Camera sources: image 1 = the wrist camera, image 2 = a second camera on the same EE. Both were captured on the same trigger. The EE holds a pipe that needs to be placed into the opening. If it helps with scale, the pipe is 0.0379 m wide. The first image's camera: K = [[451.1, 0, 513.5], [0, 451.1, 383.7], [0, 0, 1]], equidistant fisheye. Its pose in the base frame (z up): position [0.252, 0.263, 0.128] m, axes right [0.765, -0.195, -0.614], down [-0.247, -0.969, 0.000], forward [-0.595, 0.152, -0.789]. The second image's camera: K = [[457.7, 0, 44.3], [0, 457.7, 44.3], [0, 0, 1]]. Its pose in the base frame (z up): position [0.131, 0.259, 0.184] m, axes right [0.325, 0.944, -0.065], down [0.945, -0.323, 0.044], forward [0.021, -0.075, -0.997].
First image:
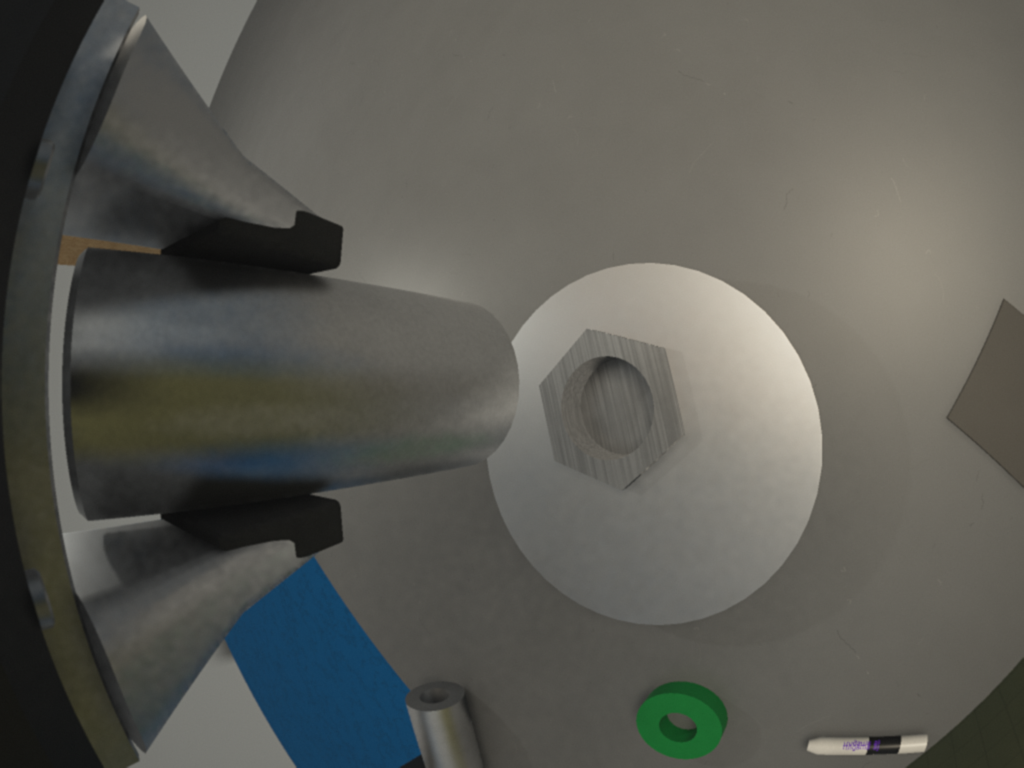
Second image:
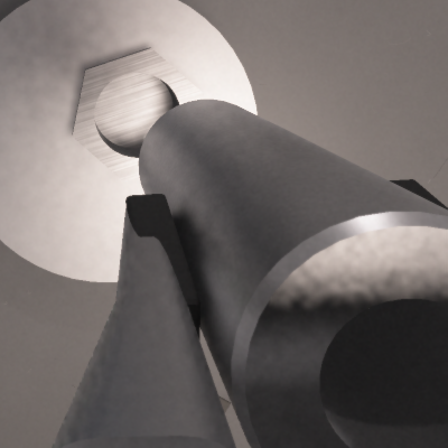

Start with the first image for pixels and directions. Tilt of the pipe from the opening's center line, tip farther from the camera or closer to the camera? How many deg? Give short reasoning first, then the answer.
If it were straight, the pipe would be seen about 46° from end-on
It's seen about 46° from end-on
Its tail end leans 46 - 46 = 0°
=> 0°
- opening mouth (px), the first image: [605, 408]
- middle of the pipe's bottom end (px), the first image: [453, 384]
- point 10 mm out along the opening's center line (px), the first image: [592, 409]
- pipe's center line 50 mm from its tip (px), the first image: [235, 384]
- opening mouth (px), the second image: [137, 115]
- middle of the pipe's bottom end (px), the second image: [207, 166]
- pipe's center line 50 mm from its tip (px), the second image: [292, 258]
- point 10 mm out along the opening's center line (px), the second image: [140, 120]
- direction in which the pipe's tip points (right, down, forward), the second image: [0.06, -0.04, 1.00]
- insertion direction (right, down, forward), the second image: [0.06, -0.04, 1.00]
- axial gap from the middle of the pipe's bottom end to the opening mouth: 76.4 mm
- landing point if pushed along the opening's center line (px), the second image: [157, 113]
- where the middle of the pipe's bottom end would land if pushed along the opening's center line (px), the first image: [604, 384]
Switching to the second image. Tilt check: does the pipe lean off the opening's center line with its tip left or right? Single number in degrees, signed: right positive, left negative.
0
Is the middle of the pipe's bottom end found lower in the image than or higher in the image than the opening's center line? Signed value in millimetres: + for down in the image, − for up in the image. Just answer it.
-1.0
